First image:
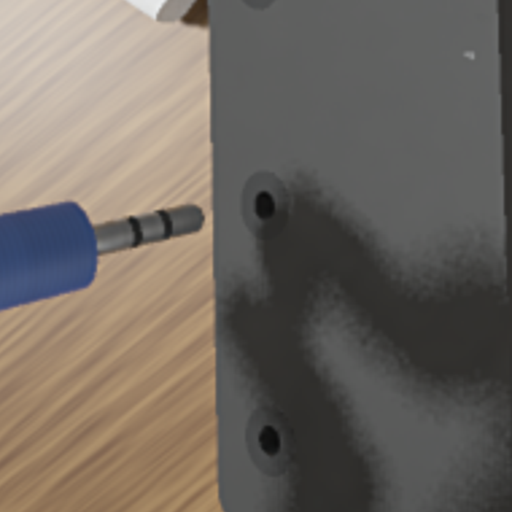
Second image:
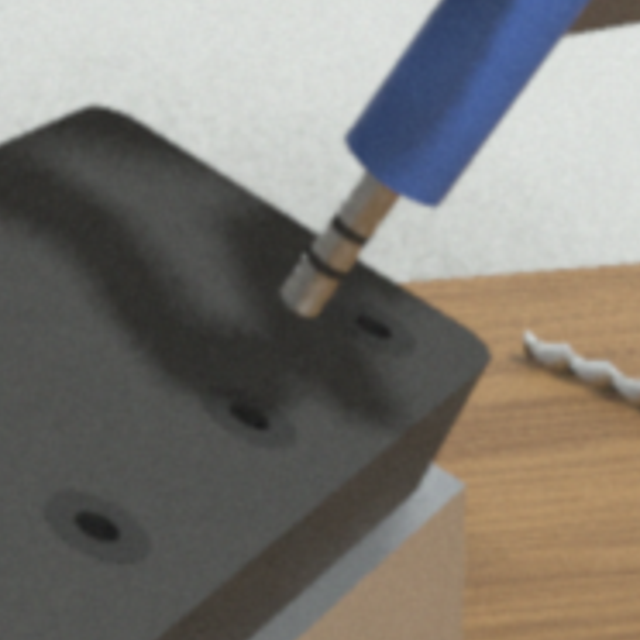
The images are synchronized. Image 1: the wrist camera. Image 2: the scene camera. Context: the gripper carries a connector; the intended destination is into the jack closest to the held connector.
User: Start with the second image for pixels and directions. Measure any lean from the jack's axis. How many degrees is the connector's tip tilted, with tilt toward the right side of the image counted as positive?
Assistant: -8°
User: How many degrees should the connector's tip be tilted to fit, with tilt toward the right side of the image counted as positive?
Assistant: 8°
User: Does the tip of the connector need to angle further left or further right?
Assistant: Further right
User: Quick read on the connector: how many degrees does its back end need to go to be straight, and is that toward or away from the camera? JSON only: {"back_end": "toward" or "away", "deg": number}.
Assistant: {"back_end": "toward", "deg": 4}
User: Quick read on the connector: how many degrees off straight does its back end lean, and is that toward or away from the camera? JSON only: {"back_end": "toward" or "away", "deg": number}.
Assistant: {"back_end": "away", "deg": 4}
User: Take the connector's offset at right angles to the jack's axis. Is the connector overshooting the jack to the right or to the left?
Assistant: left
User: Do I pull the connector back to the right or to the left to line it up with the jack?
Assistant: right
